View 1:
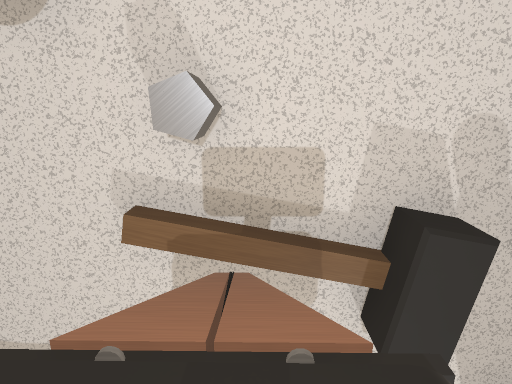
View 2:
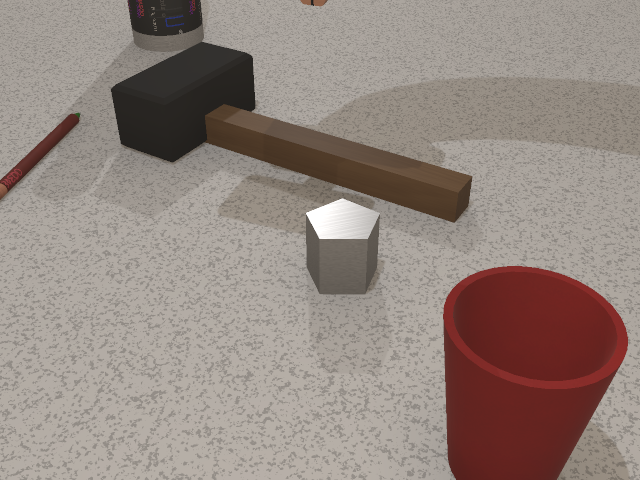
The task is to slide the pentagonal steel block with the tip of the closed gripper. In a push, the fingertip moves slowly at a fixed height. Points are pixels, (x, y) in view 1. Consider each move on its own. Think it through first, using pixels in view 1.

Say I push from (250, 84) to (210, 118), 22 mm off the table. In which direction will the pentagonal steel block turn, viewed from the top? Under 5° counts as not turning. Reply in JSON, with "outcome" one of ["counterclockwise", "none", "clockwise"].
Center of mass: (186, 107)
Looking along the push, its line passes 15 mm left of the center of mass.
Pushing on the left turns it clockwise.
Answer: {"outcome": "clockwise"}

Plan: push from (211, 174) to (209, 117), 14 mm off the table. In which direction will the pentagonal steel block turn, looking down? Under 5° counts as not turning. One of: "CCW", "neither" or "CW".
Center of mass: (186, 107)
Looking along the push, its line passes 14 mm right of the center of mass.
Pushing on the right turns it counterclockwise.
Answer: CCW

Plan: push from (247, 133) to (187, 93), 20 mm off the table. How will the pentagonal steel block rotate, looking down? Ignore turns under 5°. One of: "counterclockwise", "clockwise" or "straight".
Center of mass: (186, 107)
Looking along the push, its line passes 8 mm right of the center of mass.
Pushing on the right turns it counterclockwise.
Answer: counterclockwise
